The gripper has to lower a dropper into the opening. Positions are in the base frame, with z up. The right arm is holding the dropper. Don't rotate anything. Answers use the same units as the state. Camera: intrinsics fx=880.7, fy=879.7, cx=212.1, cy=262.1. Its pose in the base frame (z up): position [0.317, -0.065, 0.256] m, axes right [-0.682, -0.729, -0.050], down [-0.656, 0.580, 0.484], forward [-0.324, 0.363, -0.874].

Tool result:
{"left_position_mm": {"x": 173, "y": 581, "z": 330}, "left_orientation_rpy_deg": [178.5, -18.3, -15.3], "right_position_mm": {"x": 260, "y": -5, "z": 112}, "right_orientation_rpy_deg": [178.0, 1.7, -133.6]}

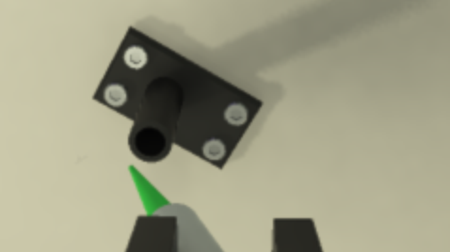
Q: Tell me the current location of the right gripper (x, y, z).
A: {"x": 260, "y": -5, "z": 112}

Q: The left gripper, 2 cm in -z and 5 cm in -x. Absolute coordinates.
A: {"x": 123, "y": 581, "z": 310}

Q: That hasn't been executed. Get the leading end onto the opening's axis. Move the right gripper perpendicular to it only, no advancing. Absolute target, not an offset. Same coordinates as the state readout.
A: {"x": 259, "y": -8, "z": 112}
